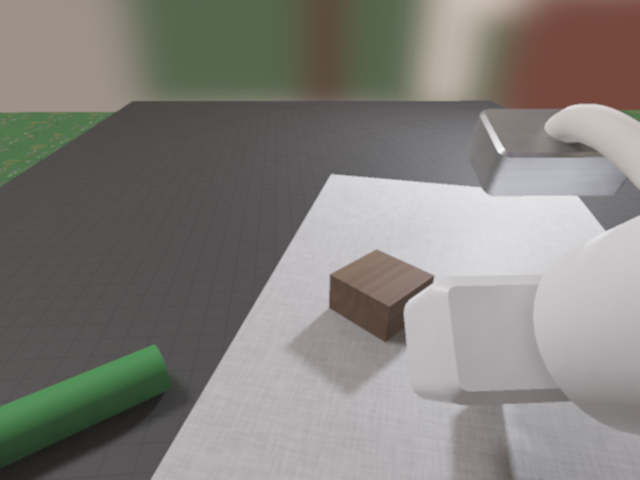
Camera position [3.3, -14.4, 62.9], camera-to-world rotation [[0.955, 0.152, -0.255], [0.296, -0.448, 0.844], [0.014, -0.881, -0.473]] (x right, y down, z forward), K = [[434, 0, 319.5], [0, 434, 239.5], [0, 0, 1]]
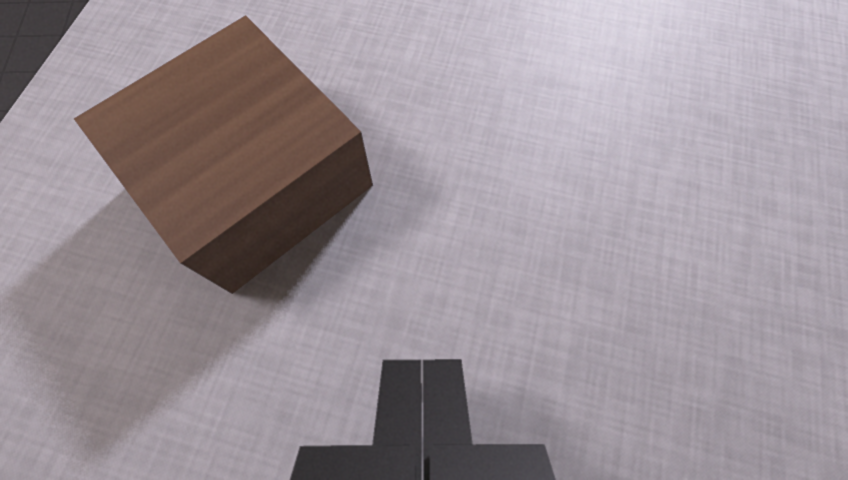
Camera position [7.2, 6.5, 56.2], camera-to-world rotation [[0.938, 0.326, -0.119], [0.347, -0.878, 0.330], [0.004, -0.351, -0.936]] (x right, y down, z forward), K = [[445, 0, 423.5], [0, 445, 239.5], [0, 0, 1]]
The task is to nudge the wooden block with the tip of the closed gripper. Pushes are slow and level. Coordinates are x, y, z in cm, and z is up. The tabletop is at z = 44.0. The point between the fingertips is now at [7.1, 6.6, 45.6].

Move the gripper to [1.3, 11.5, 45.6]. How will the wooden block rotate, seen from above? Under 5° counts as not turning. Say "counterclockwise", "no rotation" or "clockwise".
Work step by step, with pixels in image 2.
The push goes from [422, 399] to [285, 144].
In image 2, it goes mostly up.
The center of mass is at [238, 155]. Projected to the push's height, it's at [235, 151].
The push's line passes right of the center of mass.
Pushing up, right of the center of mass, turns it counterclockwise.
Answer: counterclockwise
